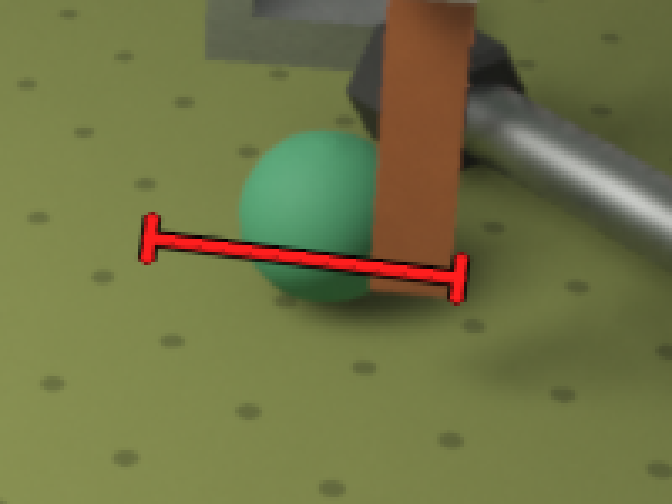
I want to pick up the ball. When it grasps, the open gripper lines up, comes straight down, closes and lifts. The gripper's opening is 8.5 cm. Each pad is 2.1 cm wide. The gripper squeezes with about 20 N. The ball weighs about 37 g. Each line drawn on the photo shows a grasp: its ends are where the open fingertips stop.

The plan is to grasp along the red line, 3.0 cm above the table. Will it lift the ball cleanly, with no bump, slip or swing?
No.
